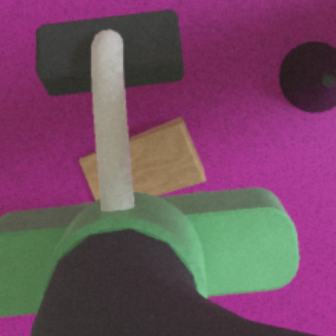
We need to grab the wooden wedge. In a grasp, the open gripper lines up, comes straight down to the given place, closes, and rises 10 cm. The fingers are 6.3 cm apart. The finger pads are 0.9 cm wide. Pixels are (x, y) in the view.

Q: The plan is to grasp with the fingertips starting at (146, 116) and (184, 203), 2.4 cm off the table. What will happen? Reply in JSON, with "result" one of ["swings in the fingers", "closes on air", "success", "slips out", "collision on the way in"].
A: {"result": "success"}
